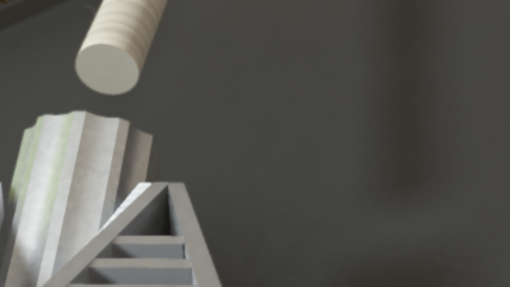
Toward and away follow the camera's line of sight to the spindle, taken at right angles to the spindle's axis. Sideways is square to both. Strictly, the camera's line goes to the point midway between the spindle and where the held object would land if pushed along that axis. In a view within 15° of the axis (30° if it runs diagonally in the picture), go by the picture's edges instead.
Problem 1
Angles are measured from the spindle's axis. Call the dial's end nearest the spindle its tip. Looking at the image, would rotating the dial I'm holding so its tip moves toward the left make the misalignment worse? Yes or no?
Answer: Yes
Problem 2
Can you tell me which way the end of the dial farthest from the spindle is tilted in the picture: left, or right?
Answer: Right
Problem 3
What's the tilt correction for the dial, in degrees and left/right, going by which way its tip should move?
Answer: 9° right
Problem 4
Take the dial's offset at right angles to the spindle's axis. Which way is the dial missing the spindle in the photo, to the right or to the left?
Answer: It's missing it to the right.
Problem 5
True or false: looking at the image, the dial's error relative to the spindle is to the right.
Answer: True
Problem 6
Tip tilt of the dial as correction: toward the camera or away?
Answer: As correction, the tip should be tilted 20° away from the camera.
